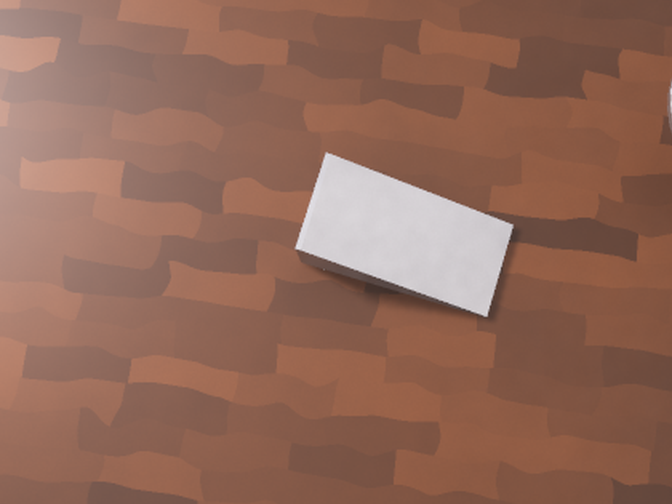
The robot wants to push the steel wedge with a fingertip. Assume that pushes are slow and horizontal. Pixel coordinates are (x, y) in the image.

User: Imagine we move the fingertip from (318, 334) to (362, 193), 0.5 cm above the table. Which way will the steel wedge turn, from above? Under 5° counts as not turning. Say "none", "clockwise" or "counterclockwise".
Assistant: clockwise
